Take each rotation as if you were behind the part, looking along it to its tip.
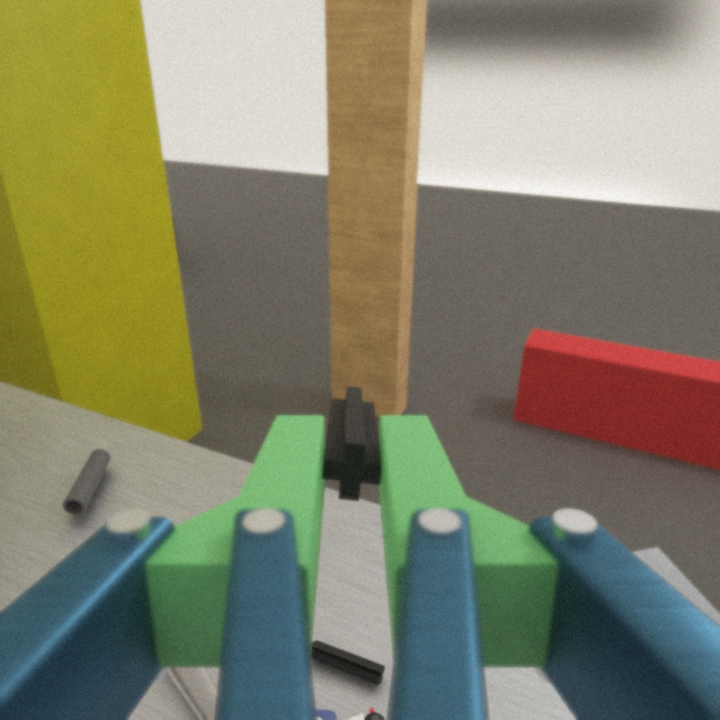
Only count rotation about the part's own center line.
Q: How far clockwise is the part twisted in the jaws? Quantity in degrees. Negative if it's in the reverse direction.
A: 6.3

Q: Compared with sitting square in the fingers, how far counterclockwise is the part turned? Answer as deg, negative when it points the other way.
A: -6.3
